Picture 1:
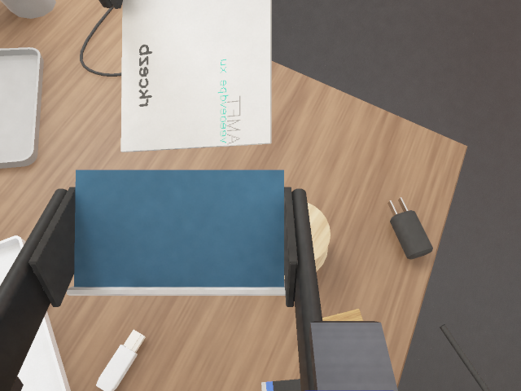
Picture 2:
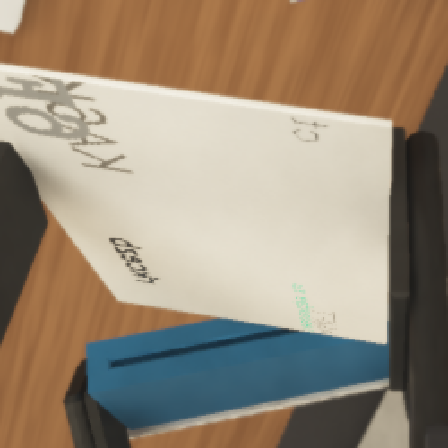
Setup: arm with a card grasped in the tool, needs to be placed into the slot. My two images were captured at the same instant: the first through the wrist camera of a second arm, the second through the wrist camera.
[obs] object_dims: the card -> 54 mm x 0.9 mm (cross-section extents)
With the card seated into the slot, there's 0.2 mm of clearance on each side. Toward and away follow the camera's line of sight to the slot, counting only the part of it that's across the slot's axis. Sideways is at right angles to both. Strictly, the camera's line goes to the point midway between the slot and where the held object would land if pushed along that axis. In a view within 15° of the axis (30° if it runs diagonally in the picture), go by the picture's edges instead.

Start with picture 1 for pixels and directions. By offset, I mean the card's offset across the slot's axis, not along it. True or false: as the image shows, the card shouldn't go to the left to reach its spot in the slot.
False

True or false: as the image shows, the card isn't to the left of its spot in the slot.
True
